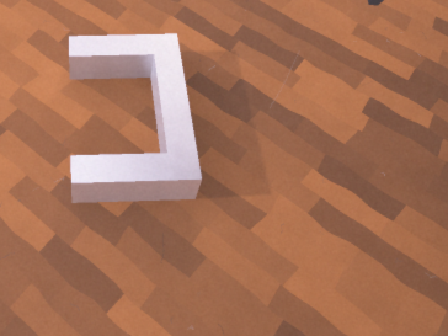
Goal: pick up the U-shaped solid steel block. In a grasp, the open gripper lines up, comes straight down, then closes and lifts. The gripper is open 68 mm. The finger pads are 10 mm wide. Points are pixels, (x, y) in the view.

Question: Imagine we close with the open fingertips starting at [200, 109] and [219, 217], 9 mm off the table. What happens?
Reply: The fingers miss it, and close on air.
